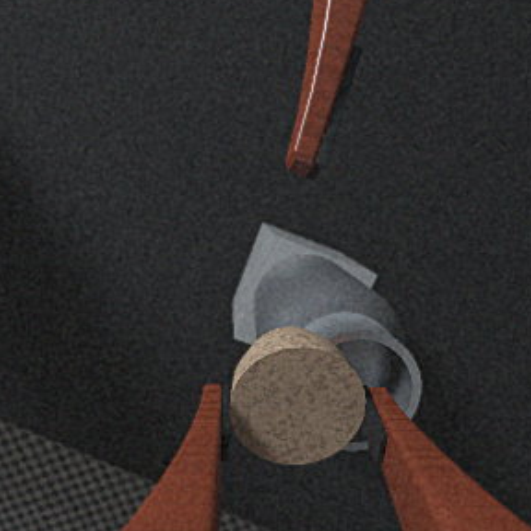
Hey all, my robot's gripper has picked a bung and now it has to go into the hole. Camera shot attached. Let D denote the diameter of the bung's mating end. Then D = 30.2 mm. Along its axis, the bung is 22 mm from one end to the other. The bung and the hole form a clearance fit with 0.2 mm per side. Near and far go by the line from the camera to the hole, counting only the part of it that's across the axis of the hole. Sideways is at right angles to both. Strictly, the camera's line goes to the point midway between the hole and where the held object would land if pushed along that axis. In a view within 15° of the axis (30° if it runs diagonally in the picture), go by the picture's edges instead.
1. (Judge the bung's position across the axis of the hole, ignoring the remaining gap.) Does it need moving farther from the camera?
Yes.

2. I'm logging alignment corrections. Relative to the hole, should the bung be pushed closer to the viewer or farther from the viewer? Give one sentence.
It should be pushed farther from the viewer.

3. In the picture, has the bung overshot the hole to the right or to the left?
It has overshot to the left.

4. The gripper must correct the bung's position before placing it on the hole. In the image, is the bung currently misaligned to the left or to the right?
To the left

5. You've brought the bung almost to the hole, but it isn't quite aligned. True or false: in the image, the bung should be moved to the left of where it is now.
False

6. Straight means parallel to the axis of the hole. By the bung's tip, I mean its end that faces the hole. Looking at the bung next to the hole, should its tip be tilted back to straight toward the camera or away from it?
Its tip should be tilted back away from the camera.

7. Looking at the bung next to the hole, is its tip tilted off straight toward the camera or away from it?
Its tip is tilted off toward the camera.

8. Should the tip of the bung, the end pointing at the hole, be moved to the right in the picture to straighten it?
No
